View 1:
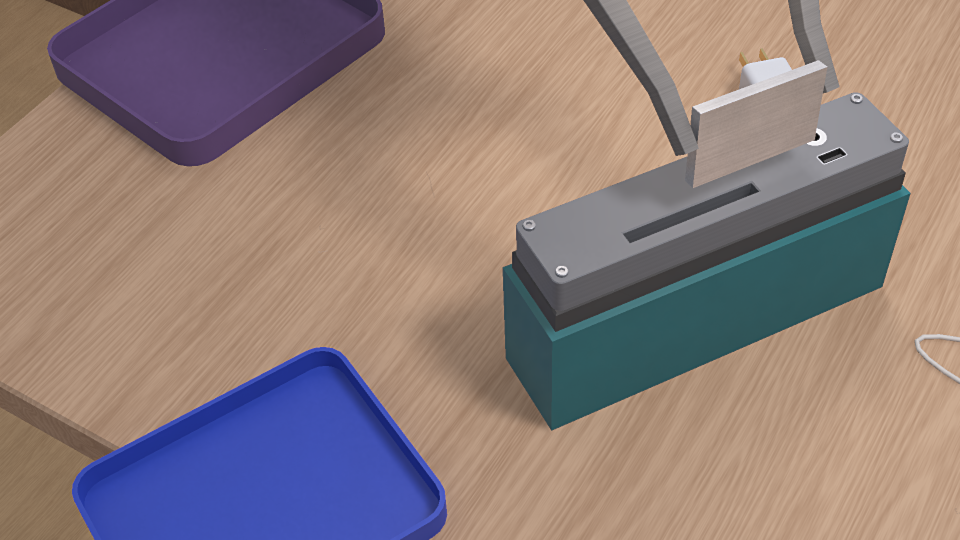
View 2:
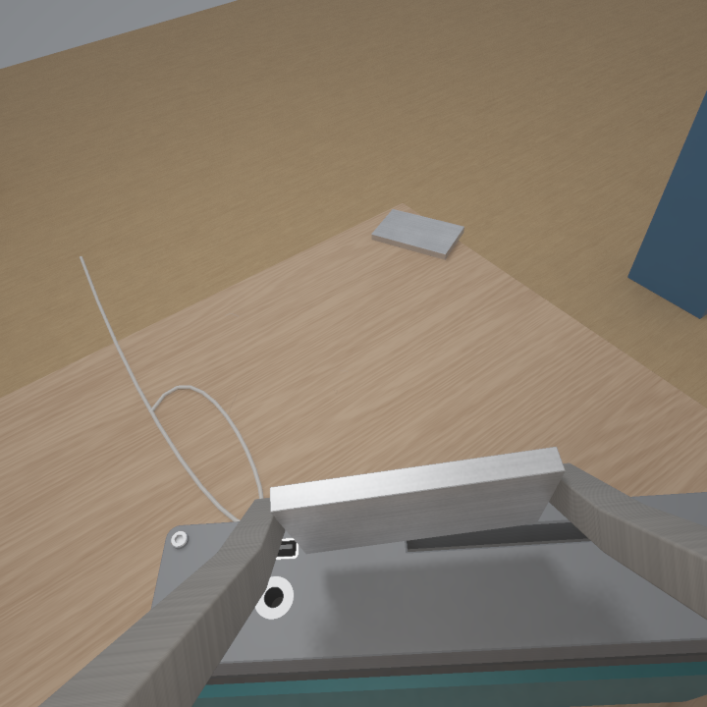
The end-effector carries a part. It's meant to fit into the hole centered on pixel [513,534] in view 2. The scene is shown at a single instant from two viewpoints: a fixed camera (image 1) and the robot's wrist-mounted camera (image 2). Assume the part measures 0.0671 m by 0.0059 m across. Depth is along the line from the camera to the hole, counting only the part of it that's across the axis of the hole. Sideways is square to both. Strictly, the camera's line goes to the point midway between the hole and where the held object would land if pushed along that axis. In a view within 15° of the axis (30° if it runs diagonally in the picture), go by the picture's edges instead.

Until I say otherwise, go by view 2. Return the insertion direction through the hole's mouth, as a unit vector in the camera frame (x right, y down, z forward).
[0.09, 0.65, 0.75]

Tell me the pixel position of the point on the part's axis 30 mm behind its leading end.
(414, 494)

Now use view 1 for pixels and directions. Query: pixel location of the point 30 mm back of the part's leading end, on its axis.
(758, 105)

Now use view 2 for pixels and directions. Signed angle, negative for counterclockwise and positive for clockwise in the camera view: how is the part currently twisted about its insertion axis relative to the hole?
-3°

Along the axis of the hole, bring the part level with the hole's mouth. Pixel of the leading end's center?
(417, 548)

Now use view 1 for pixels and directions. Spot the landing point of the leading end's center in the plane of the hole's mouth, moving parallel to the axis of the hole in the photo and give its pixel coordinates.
(746, 185)

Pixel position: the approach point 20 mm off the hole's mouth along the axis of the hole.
(695, 180)

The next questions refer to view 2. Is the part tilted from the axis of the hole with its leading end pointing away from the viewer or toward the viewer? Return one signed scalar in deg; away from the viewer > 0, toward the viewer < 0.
7

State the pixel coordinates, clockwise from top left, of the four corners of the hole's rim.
(405, 531), (618, 518), (626, 538), (407, 551)

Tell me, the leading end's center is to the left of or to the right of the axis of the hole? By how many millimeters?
left, 27.4 mm

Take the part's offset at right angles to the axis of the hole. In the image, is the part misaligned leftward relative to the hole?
Yes

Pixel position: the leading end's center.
(418, 528)

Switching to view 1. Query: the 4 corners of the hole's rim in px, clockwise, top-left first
(622, 232), (751, 181), (759, 190), (630, 242)

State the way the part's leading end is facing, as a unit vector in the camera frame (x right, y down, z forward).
[0.03, 0.74, 0.68]

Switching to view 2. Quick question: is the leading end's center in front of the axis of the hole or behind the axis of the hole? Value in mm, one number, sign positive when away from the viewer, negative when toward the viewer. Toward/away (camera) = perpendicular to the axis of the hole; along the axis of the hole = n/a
-13.7

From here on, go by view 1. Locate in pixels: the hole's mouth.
(691, 211)

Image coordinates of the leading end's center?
(750, 160)

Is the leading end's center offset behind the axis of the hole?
yes
